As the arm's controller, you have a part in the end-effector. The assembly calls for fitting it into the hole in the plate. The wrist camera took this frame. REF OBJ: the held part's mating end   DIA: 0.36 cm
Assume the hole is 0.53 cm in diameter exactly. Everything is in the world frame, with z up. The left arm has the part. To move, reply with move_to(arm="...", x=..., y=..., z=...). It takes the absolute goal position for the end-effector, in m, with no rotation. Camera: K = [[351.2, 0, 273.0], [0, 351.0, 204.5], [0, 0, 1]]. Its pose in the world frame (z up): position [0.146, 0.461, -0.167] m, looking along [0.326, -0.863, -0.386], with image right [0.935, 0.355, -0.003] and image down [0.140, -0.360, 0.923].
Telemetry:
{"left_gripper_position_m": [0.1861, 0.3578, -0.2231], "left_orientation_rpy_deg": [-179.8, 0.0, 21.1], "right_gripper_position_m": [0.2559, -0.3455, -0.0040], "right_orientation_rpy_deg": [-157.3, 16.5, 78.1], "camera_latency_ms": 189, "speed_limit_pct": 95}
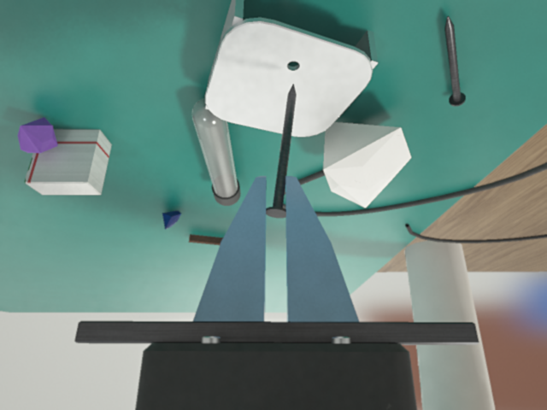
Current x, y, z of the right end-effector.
[0.2559, -0.3455, -0.0040]
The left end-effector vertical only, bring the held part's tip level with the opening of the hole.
move_to(arm="left", x=0.1861, y=0.3578, z=-0.2302)
